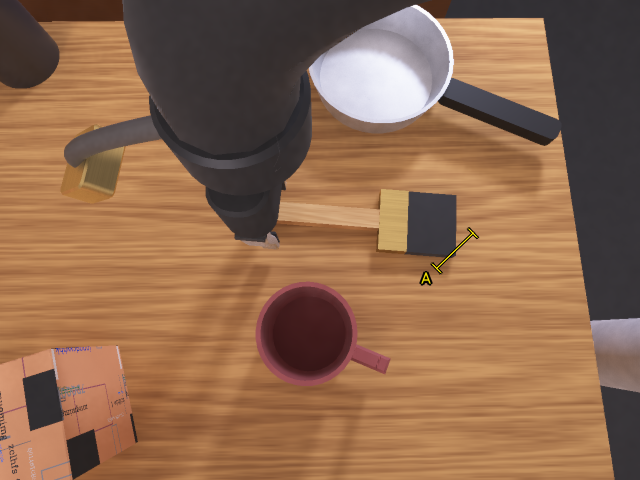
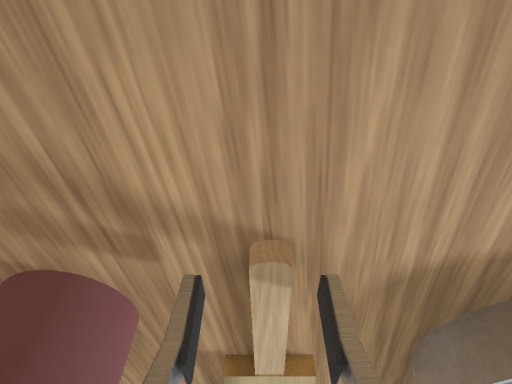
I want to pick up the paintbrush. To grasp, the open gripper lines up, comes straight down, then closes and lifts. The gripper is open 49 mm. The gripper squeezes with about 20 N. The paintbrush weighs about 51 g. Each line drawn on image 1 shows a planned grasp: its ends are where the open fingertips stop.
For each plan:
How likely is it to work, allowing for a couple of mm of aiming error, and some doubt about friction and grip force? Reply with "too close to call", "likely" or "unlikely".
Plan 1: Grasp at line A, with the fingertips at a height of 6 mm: unlikely
